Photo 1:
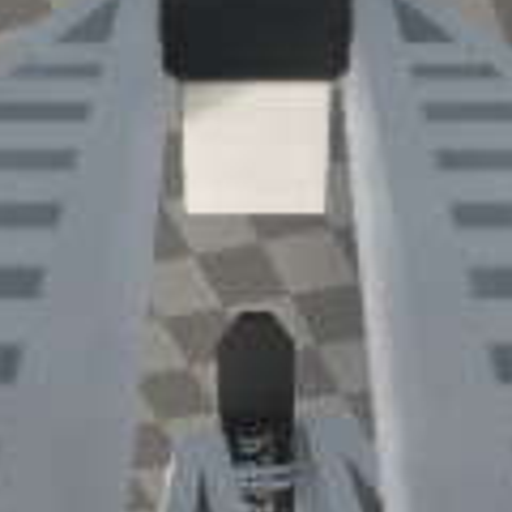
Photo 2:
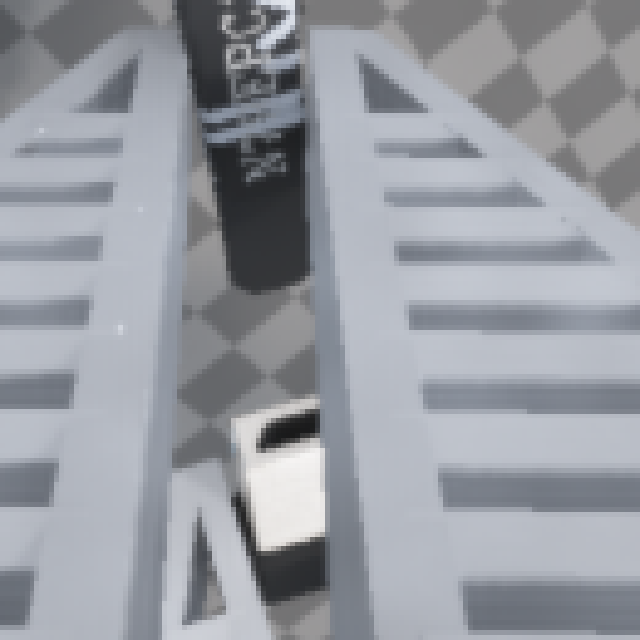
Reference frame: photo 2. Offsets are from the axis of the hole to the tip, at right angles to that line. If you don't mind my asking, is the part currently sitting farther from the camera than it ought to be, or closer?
farther
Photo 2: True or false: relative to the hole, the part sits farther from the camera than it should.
True
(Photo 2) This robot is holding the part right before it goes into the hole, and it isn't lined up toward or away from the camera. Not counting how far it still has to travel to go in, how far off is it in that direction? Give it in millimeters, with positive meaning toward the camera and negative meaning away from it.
-3 mm
